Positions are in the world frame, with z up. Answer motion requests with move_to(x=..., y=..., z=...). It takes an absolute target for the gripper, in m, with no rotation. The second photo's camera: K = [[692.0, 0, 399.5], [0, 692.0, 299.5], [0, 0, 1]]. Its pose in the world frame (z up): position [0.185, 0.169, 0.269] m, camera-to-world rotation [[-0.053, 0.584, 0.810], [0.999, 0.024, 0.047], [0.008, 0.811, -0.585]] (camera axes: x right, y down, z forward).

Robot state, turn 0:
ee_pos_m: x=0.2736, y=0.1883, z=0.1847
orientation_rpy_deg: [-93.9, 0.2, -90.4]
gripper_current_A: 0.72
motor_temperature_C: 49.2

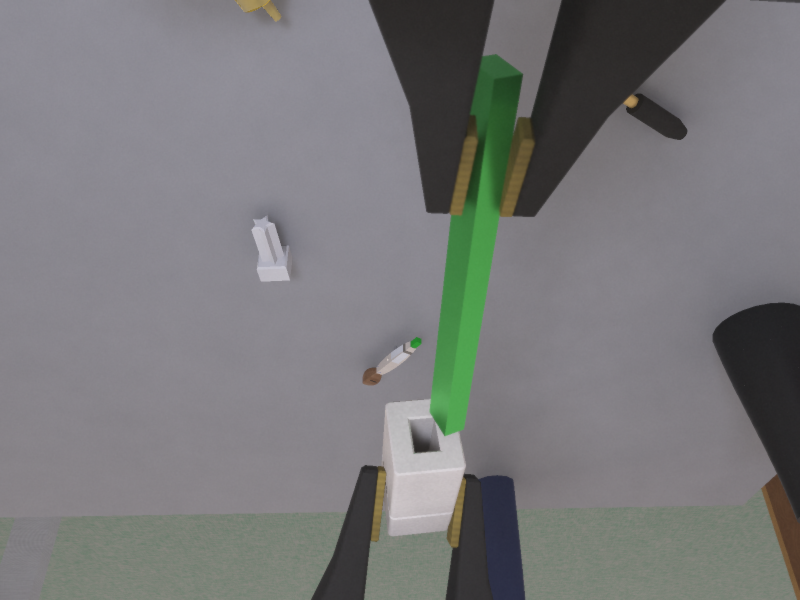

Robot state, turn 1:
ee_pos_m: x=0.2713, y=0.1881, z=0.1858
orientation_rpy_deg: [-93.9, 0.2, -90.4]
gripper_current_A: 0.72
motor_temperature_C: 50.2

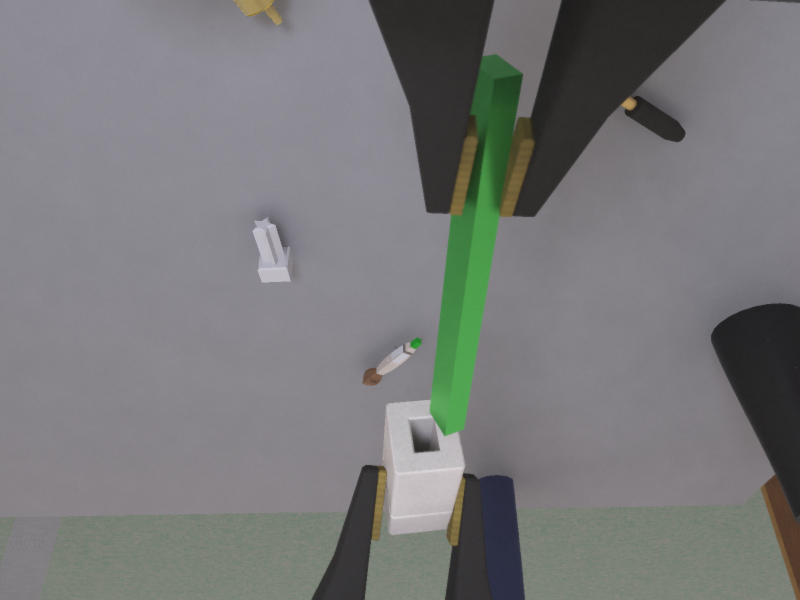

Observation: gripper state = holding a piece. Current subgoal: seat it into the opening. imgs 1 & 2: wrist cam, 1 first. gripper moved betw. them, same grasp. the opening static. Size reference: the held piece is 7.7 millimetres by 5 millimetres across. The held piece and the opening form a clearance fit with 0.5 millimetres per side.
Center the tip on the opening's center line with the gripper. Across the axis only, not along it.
move_to(x=0.2713, y=0.1835, z=0.1860)
